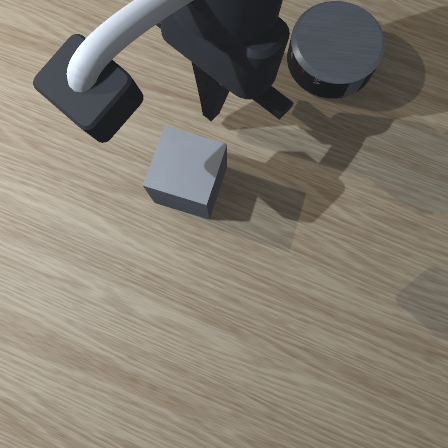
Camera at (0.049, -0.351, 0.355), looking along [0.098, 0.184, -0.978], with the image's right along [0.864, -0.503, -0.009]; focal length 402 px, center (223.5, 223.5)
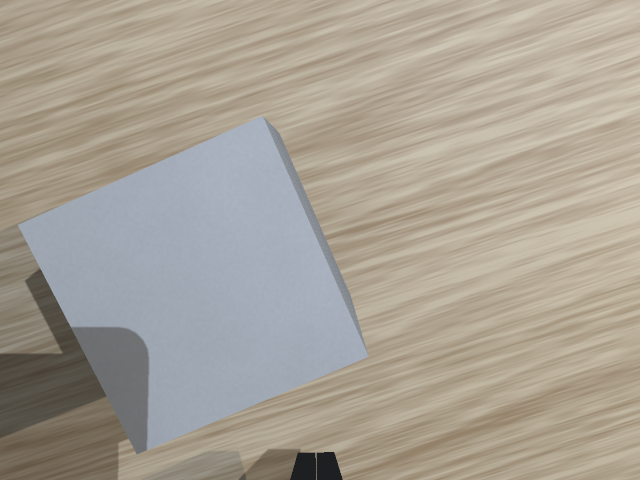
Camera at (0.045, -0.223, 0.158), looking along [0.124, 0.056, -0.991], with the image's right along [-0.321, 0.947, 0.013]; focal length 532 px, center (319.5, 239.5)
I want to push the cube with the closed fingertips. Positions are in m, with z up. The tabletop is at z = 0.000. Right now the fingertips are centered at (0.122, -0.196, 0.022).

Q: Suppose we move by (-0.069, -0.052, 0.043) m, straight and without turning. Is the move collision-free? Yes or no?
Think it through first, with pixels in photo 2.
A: Path of the gripper's tip: (316, 467) to (159, 160)
Height above the table: 0.022 m to 0.065 m
After 0.031 m, a finger hits the cube at (258, 378).
Answer: No
